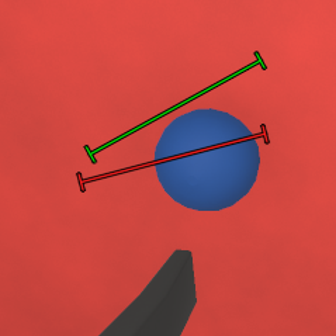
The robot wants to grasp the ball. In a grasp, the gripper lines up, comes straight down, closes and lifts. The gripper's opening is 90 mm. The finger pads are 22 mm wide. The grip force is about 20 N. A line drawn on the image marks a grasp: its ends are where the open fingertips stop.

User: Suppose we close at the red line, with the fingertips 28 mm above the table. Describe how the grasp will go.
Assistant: It's held firmly, and lifts cleanly.
